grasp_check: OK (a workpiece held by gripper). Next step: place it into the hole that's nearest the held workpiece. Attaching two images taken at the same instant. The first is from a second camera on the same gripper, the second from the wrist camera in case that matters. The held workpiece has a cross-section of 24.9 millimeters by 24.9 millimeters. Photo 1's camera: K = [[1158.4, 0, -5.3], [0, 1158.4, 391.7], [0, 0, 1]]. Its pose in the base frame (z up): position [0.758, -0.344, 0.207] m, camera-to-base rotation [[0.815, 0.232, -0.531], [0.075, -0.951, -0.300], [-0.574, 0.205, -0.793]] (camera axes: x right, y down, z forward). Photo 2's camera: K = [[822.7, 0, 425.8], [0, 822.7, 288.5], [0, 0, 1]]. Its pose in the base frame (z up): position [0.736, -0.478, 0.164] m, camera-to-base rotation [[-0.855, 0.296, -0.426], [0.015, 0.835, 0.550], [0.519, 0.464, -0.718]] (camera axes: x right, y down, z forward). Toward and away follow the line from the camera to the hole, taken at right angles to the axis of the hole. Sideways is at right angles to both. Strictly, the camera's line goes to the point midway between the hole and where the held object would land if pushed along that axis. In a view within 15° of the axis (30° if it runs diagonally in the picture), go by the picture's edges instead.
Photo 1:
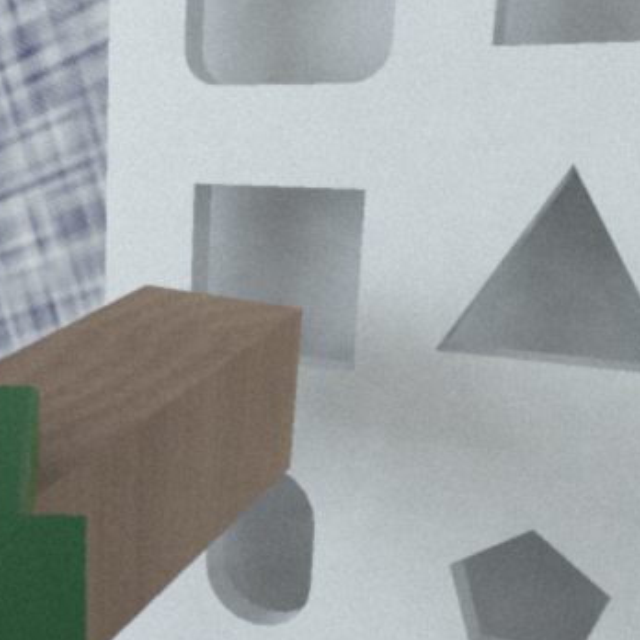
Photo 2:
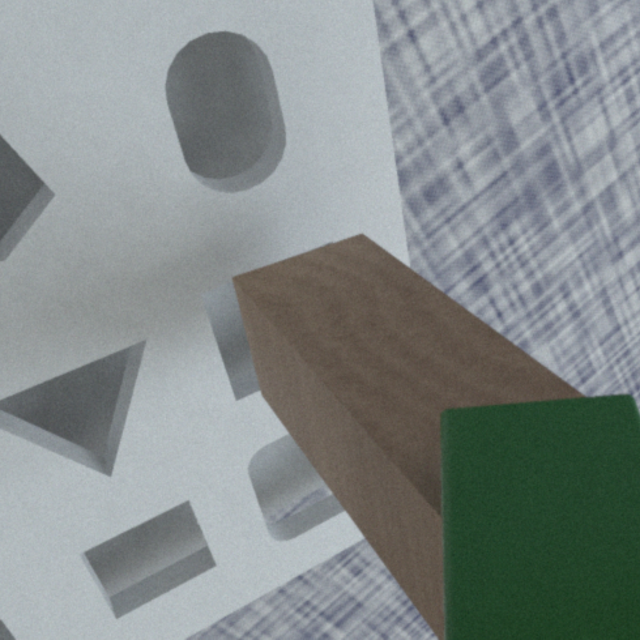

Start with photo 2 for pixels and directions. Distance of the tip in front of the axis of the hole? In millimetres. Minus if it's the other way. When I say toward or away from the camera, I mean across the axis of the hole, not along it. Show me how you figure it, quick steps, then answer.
Photo 2: tip at (309, 312), hole at (283, 322)
Photo 1: tip at (220, 372), hole at (271, 275)
Let g be the gap along the axis, d the offset away from photo 2's camera, and s the offset to the right in photo 2
s ≈ 5.1 mm
In photo 2 it looks 1.4 mm out along the axis: 0.63 g + 0.78 d - 0.02 s = 1.4
In photo 1 it looks 11.7 mm across the axis (down is positive): -1.0 d - 0.03 s = 11.7
Solving: g = 17.1 mm, d = -11.9 mm
Answer: 11.9

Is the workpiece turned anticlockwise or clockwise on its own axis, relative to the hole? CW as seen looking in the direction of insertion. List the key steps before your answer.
Across its tip, its midline runs from (251, 333) to (363, 292)
Matched to the hole, that would run from (252, 336) to (362, 289)
So it's rolled about 3° clockwise
Answer: Clockwise

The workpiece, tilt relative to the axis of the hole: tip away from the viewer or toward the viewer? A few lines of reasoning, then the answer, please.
If it were straight, the workpiece would be seen about 40° from end-on
It's seen about 34° from end-on
Its rear end leans 40 - 34 = 6° toward the viewer, so its tip points away from the viewer
Answer: Away
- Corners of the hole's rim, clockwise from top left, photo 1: (194, 183), (365, 189), (353, 372), (188, 351)
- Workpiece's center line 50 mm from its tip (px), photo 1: (46, 497)
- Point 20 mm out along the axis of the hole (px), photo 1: (219, 292)
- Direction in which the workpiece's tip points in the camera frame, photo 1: [0.57, -0.31, 0.76]
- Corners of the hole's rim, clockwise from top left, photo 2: (200, 294), (333, 241), (354, 346), (236, 401)
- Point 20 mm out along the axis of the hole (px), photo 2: (325, 374)
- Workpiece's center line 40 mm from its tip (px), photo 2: (415, 421)
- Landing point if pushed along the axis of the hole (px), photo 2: (273, 271)
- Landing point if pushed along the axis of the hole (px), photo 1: (263, 352)
